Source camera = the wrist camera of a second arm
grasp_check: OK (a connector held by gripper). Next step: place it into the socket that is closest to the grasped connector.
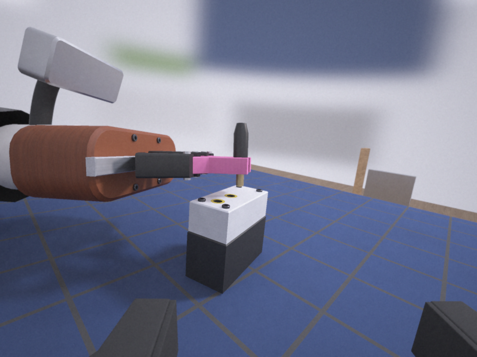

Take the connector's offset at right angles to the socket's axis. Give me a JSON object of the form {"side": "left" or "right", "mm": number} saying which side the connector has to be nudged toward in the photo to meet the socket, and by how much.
{"side": "left", "mm": 5.8}

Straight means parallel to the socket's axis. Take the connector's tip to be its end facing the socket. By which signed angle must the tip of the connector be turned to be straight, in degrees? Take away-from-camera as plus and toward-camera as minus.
+5.6°

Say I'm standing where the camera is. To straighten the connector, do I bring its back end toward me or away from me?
Toward

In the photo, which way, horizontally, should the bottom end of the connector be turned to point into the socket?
Left
